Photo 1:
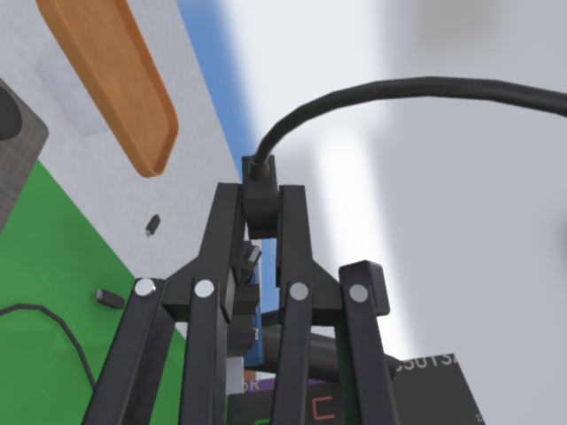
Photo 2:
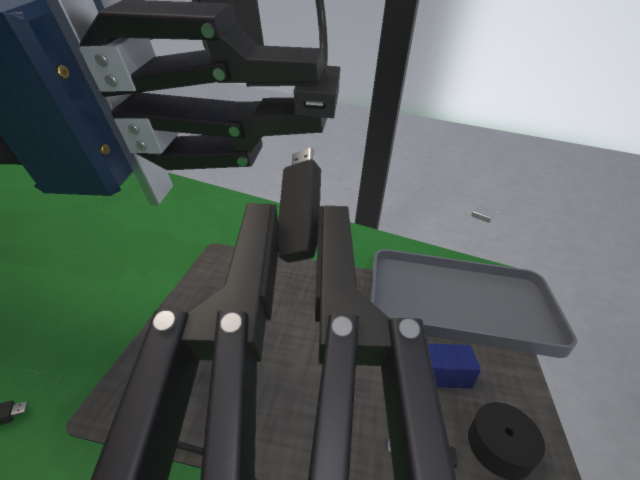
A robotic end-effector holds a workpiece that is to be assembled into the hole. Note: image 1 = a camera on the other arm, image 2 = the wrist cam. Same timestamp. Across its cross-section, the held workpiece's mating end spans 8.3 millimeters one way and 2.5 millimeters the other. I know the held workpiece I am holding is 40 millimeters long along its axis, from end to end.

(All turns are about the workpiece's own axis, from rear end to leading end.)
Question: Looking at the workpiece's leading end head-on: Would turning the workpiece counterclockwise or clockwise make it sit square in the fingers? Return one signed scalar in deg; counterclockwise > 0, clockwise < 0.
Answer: 28
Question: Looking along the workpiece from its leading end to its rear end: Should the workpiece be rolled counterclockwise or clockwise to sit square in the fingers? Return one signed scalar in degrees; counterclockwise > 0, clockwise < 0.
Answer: 28
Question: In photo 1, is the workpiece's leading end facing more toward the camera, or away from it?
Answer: toward
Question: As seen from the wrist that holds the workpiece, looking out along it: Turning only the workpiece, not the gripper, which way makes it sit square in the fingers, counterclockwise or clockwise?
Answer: clockwise
